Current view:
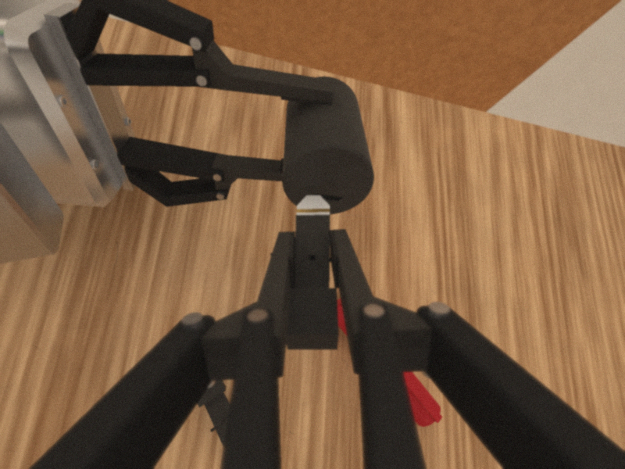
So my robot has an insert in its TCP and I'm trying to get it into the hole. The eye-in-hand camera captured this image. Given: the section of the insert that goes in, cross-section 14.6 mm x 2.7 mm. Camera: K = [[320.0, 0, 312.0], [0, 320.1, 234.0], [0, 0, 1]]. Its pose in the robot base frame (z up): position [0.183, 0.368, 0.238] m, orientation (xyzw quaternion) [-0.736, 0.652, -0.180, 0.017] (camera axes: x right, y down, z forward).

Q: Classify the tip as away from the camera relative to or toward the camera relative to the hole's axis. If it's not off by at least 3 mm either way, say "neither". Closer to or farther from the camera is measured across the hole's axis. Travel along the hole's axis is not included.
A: Toward
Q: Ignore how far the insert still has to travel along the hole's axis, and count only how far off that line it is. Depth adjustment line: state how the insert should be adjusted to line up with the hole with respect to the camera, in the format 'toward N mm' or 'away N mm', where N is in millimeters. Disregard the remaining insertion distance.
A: away 4.4 mm
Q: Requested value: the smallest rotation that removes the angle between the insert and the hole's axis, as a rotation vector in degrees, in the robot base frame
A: [1, 1, 1]
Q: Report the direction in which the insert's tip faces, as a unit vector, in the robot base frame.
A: [0.92, -0.03, -0.39]
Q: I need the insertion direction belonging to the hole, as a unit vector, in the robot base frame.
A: [0.91, 0.00, -0.41]
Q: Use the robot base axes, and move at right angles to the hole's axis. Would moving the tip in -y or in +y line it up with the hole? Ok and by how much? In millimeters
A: -y, 7.7 mm
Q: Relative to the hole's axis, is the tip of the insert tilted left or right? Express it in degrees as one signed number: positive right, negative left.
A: +2
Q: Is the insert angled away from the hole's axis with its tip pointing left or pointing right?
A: Right
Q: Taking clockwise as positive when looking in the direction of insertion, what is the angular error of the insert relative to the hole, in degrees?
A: -12°
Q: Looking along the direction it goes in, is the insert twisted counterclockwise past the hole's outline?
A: Yes.
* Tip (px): (313, 196)
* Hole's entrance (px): (327, 197)
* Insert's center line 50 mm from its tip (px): (312, 291)
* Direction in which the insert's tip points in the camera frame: [0.01, -0.77, 0.63]
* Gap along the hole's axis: 3.0 mm
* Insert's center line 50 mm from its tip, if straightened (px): (316, 291)
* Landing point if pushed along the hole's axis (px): (313, 191)
